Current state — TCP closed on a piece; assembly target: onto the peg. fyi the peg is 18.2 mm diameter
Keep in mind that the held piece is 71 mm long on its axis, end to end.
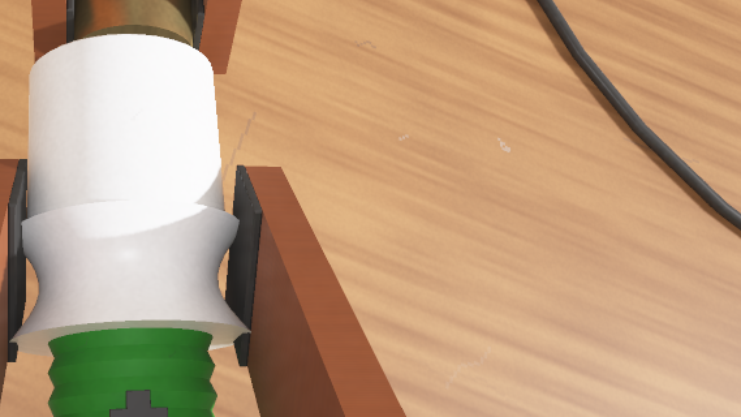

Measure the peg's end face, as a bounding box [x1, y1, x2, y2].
[73, 24, 193, 79]
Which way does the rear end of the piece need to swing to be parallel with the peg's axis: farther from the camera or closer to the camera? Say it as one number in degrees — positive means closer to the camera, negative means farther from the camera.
0
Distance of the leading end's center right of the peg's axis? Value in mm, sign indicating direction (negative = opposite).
-2
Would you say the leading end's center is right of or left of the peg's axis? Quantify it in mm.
left, 2 mm
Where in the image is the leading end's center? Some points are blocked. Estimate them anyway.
[121, 76]
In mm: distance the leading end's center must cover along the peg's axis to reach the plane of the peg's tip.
4 mm
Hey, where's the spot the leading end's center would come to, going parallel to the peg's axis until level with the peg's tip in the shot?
[121, 53]
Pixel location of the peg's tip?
[133, 54]
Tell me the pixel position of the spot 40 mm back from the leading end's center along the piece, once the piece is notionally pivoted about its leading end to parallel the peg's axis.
[119, 356]
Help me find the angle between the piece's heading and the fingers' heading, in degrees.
47 degrees
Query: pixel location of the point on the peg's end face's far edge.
[132, 79]
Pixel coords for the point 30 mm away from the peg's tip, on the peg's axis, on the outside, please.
[133, 249]
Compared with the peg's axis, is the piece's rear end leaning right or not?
yes
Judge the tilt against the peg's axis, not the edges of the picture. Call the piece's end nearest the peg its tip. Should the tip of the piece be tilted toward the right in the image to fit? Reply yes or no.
yes
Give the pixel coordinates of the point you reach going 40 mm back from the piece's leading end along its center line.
[131, 356]
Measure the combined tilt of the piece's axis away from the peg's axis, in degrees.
2 degrees
